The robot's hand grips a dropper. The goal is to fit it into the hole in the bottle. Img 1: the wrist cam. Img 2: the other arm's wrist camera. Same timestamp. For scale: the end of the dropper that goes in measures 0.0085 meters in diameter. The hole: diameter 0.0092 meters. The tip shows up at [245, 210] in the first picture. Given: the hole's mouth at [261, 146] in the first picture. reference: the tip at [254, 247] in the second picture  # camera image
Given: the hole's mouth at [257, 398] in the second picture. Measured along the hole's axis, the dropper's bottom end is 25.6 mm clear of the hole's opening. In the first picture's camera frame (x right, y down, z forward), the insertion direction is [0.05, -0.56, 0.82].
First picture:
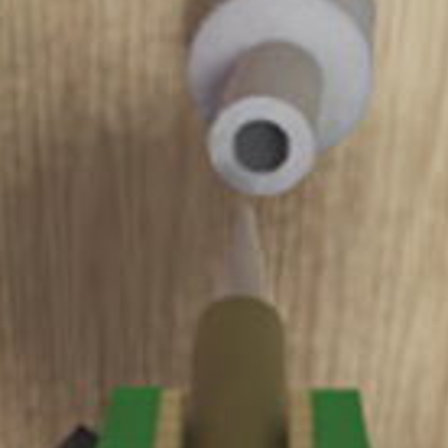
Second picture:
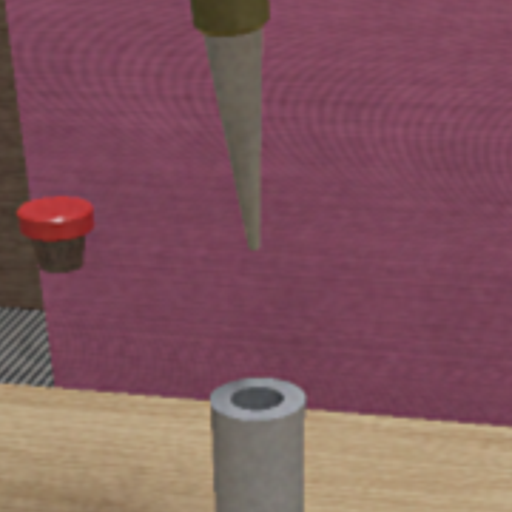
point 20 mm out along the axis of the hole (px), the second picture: [255, 282]
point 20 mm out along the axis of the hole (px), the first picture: [248, 195]
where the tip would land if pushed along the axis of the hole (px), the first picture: [262, 146]
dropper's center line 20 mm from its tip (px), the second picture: [241, 114]
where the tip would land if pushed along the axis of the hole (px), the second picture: [257, 398]
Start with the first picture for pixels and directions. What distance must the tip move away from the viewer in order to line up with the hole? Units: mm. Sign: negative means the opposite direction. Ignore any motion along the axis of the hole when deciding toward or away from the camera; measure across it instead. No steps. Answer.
0
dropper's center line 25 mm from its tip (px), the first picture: [241, 302]
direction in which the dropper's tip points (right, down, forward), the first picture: [-0.03, -0.62, 0.79]
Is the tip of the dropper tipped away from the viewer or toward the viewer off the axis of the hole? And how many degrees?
2° toward
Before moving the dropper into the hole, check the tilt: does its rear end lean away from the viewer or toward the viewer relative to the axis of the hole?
away
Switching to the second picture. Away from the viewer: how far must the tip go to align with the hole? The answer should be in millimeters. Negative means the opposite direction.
0
